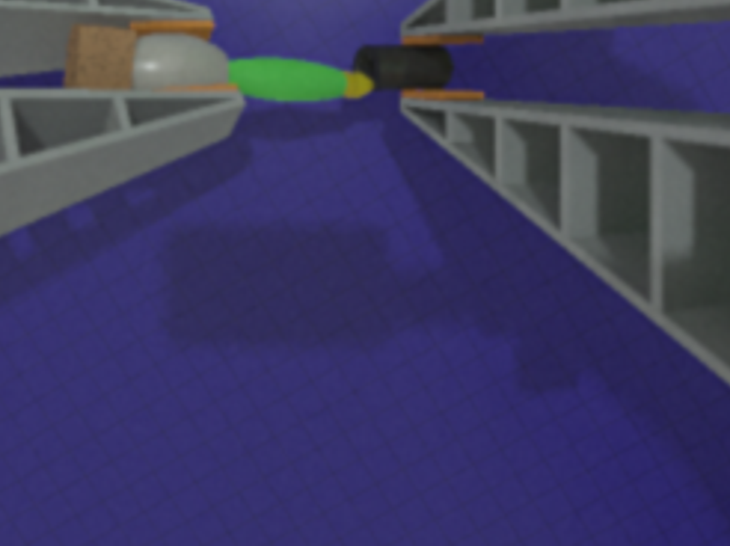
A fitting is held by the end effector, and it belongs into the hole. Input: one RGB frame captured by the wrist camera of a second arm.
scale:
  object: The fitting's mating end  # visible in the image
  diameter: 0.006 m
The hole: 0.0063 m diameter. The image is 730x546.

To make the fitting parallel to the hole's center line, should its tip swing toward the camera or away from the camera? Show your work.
If it were straight, the fitting would be seen about 53° from end-on
It's seen about 57° from end-on
Its back end leans 57 - 53 = 4° away from the camera, so its tip points toward the camera
Final answer: away
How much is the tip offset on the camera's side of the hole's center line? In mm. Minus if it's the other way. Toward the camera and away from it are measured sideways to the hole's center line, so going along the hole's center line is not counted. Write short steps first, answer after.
Tip at [368, 86], hole at [365, 68]
Gap along the axis ≈ 1.8 mm
Pushed straight in, it lands at [375, 85]
Its miss has a component of 8.5 px toward the camera
Scale that way ≈ 2.51 px/mm
Offset = 8.5 / 2.51 = 3.4 mm
Final answer: 3.4
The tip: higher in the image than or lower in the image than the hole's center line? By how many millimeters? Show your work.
Tip at [368, 86], hole at [365, 68]
Gap along the axis ≈ 1.8 mm
Pushed straight in, it lands at [375, 85]
Its miss has a component of 17.7 px down in the image
Scale that way ≈ 4.15 px/mm
Offset = 17.7 / 4.15 = 4.3 mm
Final answer: lower, 4.3 mm
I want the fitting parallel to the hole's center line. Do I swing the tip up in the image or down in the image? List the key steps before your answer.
Tip at [368, 86]
50 mm back along its center line: [167, 71]
If it were straight, that would be at [172, 93]
The difference has a component of 22.6 px up in the image
At about 4.82 px/mm, that's 22.6 / 4.82 = 4.7 mm
Its back end leans asin(4.7 / 50) = 5° that way, so its tip points down in the image
Final answer: up
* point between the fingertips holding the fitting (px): [218, 71]
